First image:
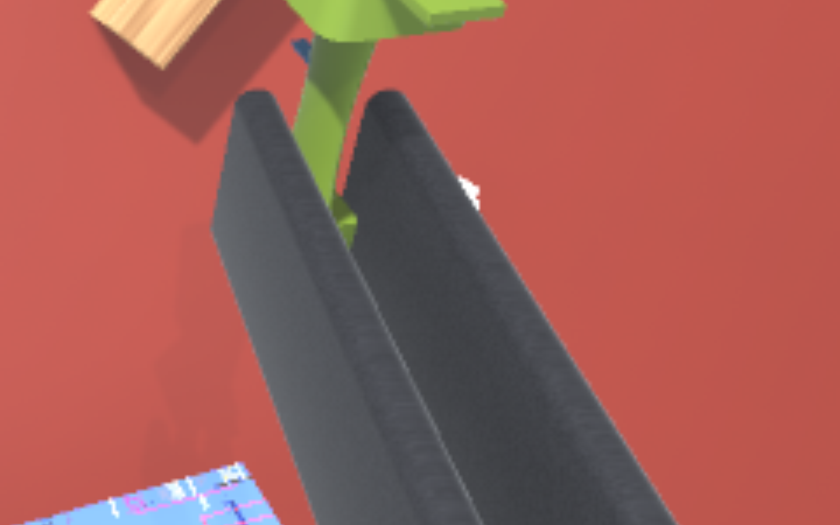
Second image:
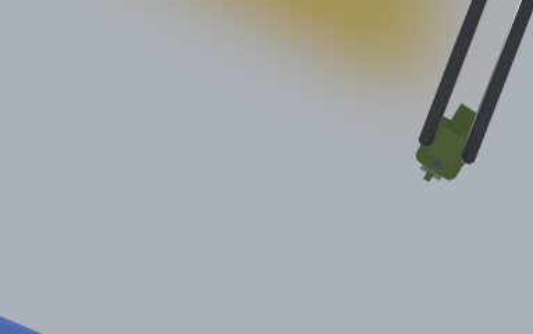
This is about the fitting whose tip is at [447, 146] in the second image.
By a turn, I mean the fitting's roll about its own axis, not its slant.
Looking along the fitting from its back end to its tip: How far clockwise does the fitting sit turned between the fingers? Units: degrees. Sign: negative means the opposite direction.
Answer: -11
